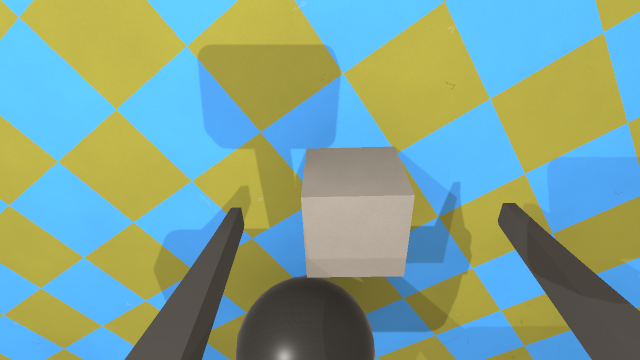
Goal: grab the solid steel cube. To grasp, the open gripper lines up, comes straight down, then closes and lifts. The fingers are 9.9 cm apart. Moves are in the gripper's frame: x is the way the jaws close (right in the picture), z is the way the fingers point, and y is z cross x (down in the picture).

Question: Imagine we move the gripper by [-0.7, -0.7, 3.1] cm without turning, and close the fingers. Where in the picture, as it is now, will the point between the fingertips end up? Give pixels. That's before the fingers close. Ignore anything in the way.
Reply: [347, 159]

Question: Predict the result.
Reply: It's held firmly, and lifts cleanly.
